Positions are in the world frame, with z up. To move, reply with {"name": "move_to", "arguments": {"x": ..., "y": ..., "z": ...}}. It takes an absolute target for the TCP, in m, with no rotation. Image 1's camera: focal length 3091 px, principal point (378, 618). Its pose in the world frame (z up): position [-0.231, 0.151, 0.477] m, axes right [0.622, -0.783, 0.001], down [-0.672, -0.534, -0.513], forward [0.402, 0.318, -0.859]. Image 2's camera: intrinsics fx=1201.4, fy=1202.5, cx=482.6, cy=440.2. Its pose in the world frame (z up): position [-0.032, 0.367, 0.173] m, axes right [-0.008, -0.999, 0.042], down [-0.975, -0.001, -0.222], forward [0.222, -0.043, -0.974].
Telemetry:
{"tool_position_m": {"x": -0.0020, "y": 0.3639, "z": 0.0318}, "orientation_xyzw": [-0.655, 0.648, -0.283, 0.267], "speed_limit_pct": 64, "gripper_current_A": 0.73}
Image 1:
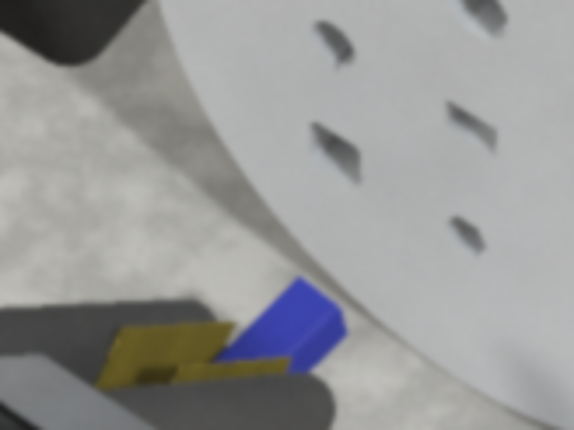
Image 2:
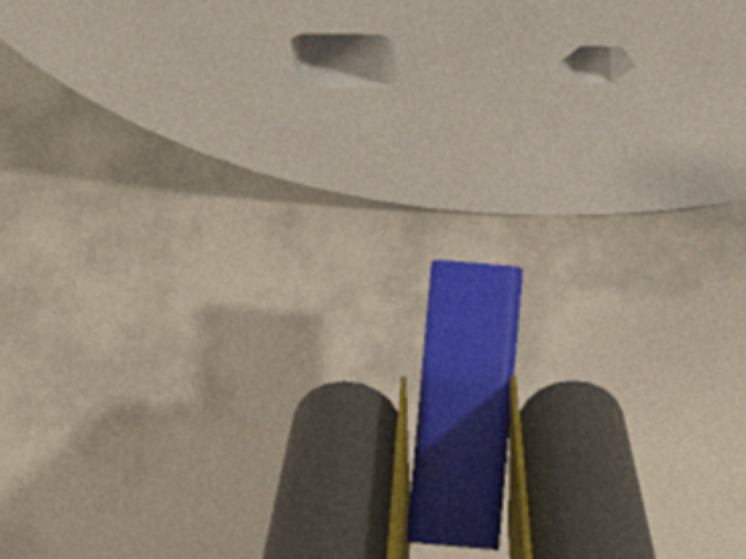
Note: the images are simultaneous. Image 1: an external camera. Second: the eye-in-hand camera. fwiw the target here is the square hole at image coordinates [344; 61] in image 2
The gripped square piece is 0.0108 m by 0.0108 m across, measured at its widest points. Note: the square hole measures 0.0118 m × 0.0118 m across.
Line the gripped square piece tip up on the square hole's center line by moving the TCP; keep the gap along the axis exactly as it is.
{"name": "move_to", "arguments": {"x": -0.0020, "y": 0.3795, "z": 0.0397}}

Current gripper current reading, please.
0.73 A
